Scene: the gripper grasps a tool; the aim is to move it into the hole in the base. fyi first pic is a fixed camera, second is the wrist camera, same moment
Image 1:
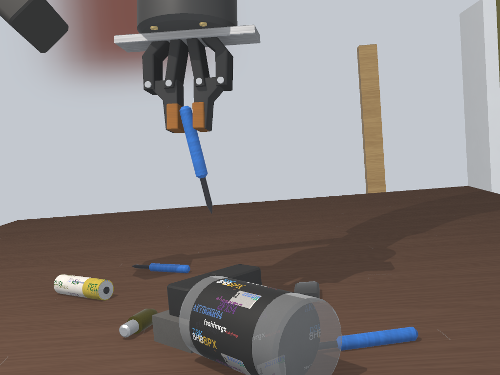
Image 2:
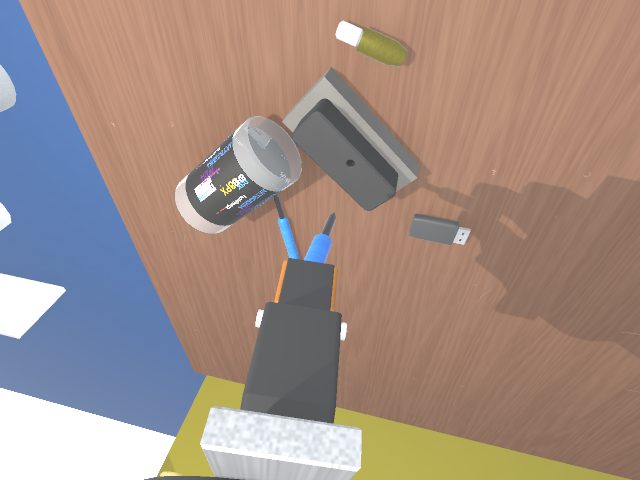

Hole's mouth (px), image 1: x=212, y=274
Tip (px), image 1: x=211, y=213
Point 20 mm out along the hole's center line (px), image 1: x=210, y=246
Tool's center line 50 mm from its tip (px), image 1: x=194, y=144
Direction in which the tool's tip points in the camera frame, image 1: [0.24, 0.97, 0.07]
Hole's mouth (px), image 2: x=350, y=163
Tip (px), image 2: x=334, y=212
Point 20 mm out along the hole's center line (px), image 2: x=344, y=182
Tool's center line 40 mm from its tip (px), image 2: x=316, y=256
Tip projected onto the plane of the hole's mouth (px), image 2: x=349, y=168
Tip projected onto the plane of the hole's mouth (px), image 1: x=217, y=274
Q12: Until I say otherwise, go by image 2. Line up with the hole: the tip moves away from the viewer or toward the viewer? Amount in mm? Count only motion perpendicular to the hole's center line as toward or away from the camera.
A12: Toward, 3 mm
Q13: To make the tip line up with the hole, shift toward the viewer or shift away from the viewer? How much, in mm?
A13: Toward, 3 mm
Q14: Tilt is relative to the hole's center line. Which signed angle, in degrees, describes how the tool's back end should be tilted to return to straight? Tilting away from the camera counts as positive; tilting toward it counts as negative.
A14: +9°
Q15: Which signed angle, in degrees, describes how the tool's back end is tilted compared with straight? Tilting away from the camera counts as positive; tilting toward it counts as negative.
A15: -9°
